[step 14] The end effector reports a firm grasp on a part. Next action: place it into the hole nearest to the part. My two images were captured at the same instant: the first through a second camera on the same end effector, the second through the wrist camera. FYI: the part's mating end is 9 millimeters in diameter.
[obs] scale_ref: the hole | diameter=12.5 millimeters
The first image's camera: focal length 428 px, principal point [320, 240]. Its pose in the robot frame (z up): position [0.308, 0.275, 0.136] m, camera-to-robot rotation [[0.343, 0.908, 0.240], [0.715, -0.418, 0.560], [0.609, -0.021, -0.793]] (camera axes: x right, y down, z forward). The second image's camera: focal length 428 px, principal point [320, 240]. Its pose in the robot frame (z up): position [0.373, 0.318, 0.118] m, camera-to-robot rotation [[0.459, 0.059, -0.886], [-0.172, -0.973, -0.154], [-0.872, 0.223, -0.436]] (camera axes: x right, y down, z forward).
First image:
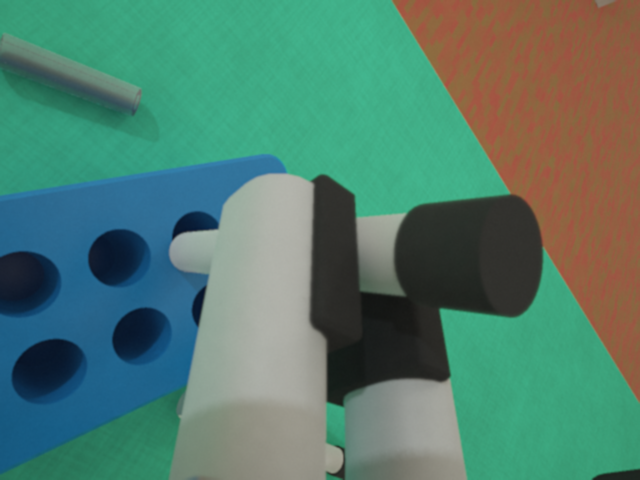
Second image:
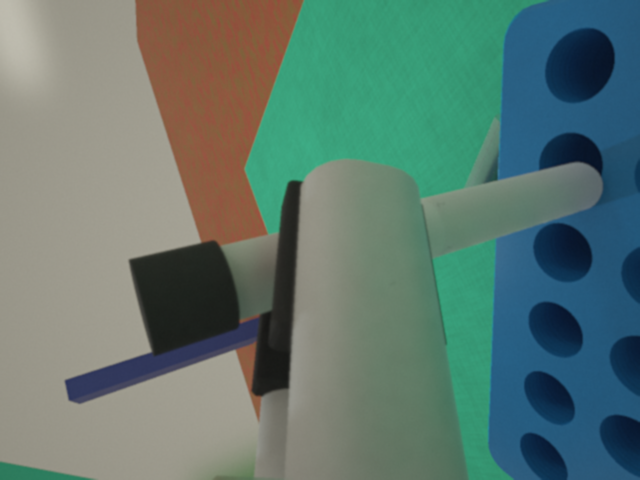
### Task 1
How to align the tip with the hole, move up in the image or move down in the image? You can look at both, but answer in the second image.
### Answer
Up

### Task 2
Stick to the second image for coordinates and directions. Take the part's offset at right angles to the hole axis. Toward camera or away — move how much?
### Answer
1 mm away from the camera.

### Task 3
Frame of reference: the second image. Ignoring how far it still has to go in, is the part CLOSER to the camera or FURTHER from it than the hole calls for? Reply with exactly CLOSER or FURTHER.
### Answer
CLOSER

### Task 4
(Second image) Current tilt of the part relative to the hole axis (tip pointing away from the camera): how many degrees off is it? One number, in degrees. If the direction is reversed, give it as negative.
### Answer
0.2
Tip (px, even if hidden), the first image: [187, 252]
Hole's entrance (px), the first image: [198, 237]
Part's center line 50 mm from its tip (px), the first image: [318, 253]
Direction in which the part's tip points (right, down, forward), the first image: [-0.61, 0.02, 0.79]
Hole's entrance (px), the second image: [568, 165]
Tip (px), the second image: [580, 185]
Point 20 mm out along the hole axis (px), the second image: [495, 183]
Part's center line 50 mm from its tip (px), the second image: [358, 247]
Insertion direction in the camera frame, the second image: [0.87, -0.22, 0.44]
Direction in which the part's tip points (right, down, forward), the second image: [0.87, -0.22, 0.44]
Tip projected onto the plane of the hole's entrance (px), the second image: [580, 185]
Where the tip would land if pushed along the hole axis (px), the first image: [187, 252]

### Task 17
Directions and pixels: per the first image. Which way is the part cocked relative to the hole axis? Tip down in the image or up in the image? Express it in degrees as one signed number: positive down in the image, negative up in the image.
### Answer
-0.1

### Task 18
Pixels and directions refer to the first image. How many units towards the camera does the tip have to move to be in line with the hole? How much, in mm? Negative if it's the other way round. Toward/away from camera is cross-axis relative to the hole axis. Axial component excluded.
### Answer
-3

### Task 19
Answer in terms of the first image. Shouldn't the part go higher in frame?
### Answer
Yes

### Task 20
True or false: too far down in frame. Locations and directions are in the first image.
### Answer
True
